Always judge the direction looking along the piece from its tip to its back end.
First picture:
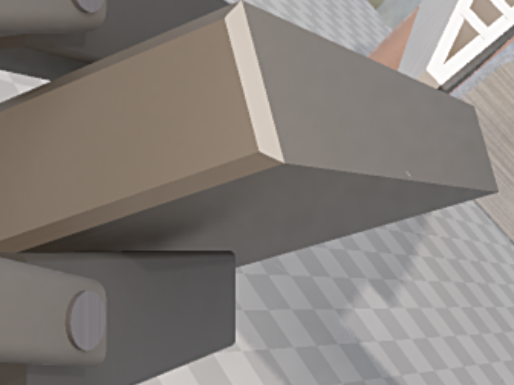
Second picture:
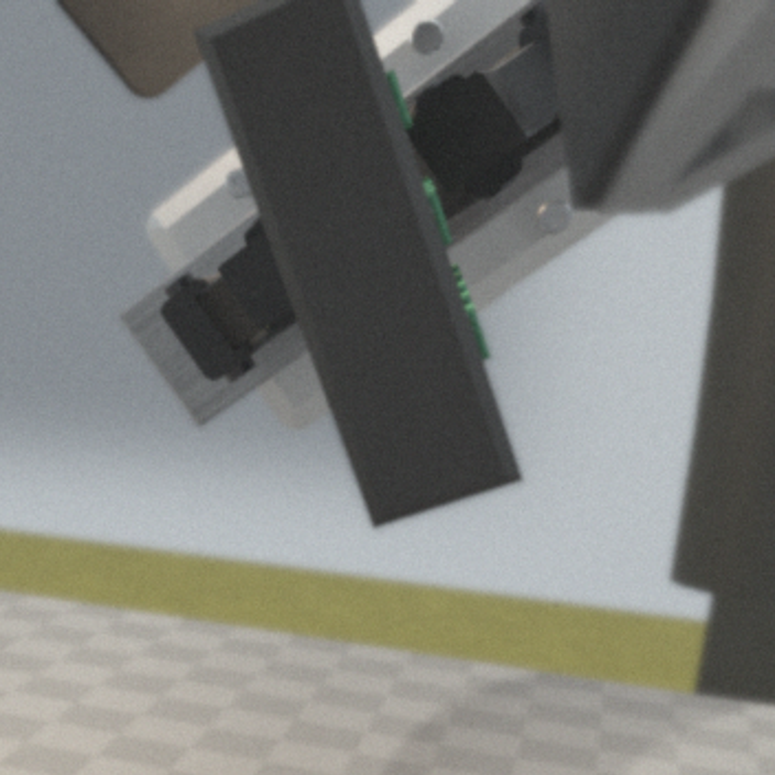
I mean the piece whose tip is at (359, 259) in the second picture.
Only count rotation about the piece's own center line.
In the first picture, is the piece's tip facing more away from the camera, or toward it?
away

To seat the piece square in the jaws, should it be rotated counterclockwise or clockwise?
counterclockwise
